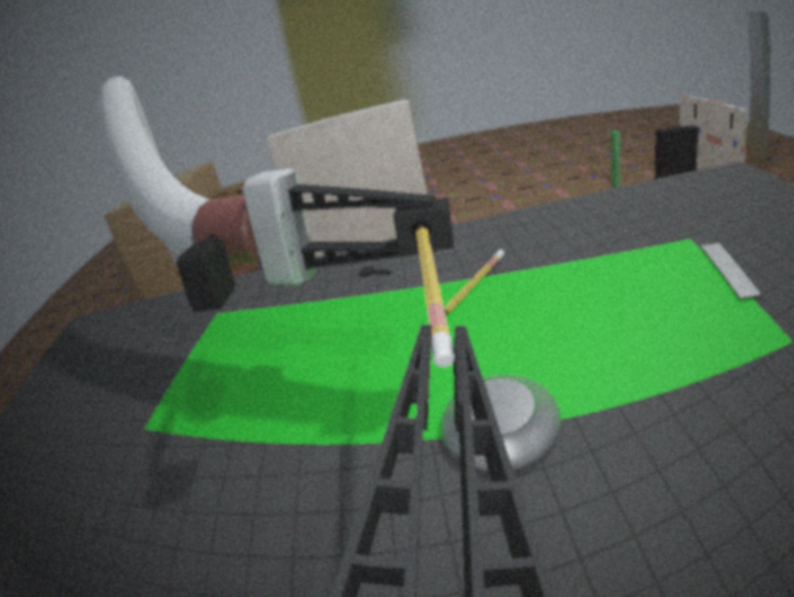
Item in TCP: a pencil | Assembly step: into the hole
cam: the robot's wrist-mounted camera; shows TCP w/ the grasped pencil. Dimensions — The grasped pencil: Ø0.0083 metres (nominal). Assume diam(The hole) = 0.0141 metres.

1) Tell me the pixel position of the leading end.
(421, 226)
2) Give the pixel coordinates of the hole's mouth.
(420, 229)
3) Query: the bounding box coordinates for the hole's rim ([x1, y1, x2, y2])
[410, 220, 430, 239]
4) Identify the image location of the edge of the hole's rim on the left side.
(410, 228)
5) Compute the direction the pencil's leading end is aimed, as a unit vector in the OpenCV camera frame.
[-0.11, -0.41, 0.90]
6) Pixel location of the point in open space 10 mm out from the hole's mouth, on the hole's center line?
(419, 234)
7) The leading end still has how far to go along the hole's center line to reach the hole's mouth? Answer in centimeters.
Unclear from this far: roughly 0.00 to 0.60 cm. A closer look would settle it.
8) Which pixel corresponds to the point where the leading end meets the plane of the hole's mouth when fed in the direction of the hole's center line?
(421, 226)
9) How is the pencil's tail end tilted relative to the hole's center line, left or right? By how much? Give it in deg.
right, 7°
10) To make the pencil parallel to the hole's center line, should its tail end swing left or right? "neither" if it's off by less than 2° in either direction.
left
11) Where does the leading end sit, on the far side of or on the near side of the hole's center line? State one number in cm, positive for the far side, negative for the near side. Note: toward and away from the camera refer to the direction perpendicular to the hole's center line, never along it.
-0.25
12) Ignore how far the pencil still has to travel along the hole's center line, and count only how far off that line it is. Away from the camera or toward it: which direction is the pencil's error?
Toward the camera.
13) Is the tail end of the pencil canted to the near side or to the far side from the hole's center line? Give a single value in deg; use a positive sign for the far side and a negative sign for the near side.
1
